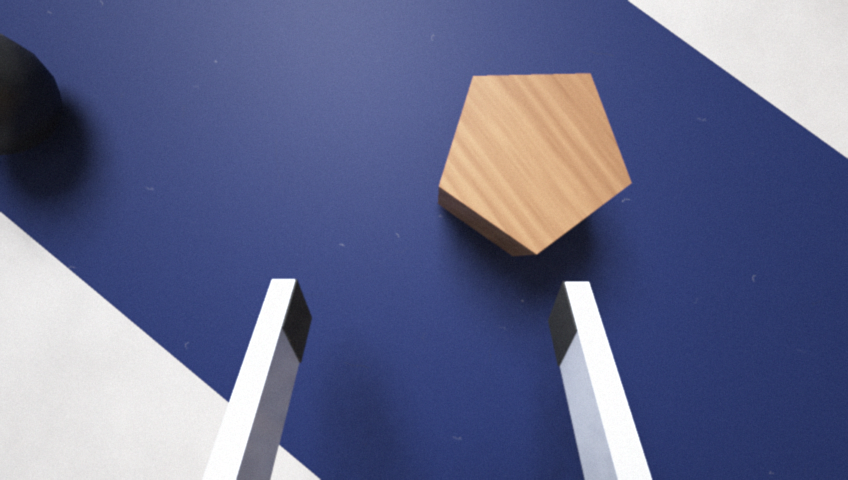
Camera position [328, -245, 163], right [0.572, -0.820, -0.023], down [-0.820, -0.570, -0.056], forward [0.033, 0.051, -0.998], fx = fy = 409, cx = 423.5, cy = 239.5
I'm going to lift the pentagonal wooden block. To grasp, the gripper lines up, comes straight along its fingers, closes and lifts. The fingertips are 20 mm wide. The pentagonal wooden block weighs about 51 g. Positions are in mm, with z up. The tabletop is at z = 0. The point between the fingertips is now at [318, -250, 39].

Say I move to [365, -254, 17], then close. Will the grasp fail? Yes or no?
No

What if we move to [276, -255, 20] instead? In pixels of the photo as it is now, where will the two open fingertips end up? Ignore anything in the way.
[263, 404] and [482, 408]

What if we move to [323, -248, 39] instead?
[310, 282] and [559, 284]
